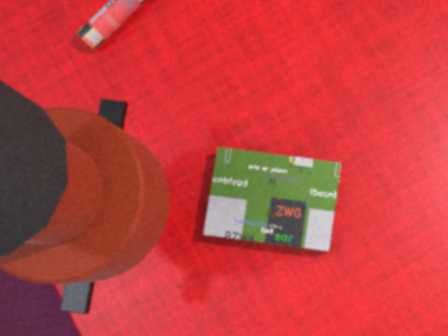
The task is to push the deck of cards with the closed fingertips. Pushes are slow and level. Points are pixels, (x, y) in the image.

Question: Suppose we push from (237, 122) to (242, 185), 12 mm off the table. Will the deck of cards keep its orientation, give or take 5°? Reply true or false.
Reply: false
